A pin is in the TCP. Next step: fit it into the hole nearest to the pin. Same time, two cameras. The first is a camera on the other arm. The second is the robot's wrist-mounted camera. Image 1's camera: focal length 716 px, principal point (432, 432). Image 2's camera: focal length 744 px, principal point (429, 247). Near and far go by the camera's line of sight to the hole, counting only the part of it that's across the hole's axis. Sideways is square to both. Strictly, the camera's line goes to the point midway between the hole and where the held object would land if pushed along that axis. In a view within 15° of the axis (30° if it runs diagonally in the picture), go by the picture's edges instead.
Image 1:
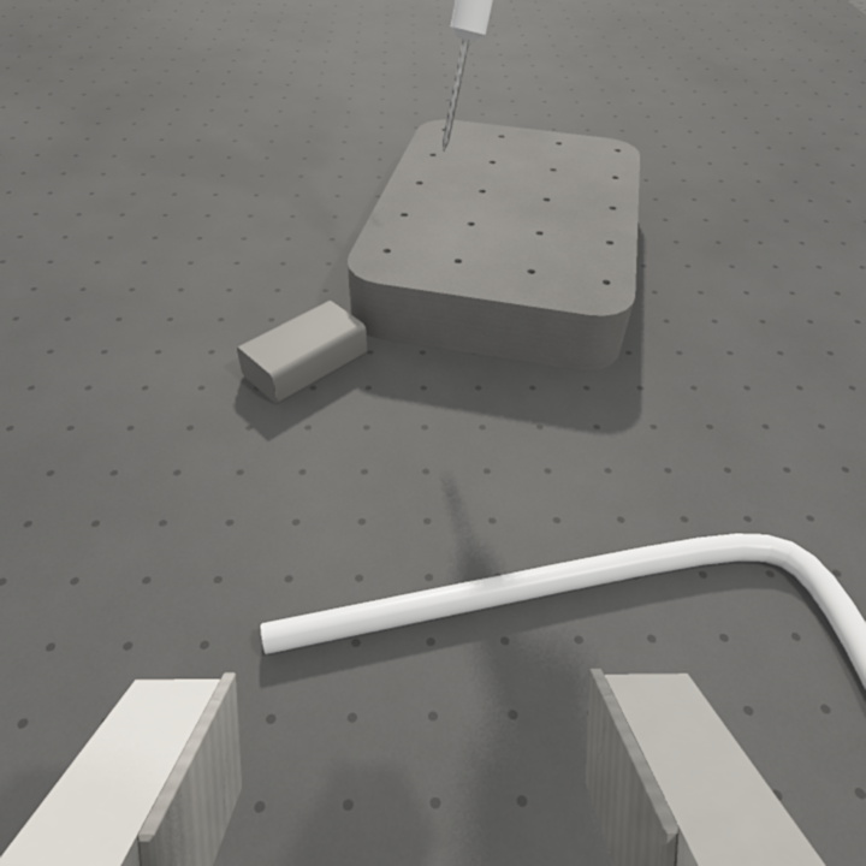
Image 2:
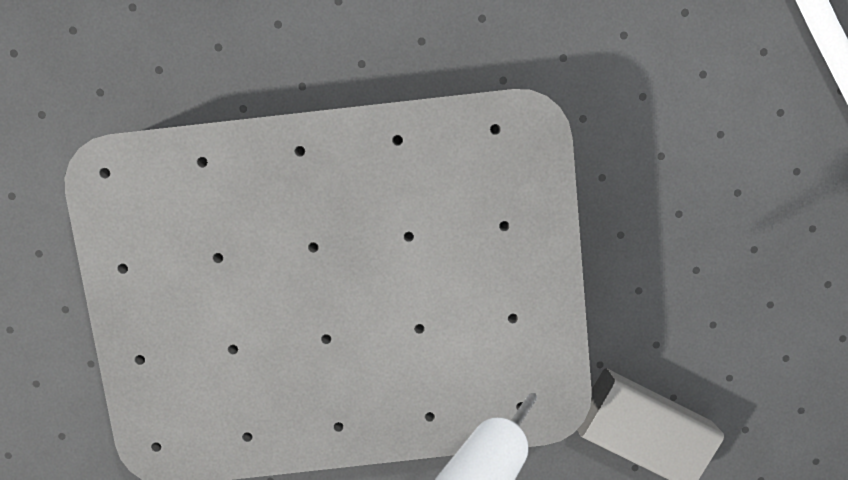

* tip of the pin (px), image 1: (443, 151)
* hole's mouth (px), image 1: (458, 261)
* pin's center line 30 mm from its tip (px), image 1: (468, 27)
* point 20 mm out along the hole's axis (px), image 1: (461, 200)
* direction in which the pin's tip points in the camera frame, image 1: [-0.20, 0.86, 0.47]
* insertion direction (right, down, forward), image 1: [-0.03, 0.69, 0.72]
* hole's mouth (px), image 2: (513, 318)
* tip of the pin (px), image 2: (535, 393)
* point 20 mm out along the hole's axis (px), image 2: (525, 344)
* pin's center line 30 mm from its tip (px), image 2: (498, 447)
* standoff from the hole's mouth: 33 mm
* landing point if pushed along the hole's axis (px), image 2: (513, 342)
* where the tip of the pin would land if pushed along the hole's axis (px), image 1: (439, 257)
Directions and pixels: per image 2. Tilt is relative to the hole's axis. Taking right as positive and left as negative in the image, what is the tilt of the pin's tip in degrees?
16°
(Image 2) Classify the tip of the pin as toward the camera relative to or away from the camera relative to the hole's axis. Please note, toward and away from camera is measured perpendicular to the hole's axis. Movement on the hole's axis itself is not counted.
away
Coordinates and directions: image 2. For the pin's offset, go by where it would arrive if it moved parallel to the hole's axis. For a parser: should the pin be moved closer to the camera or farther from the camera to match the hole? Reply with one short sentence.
It should be moved closer to the camera.
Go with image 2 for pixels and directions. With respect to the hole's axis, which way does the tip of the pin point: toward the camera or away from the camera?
away
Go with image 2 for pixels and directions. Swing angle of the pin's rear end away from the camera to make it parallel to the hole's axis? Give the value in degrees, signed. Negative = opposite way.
12
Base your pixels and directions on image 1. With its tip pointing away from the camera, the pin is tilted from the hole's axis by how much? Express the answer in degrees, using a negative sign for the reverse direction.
-18
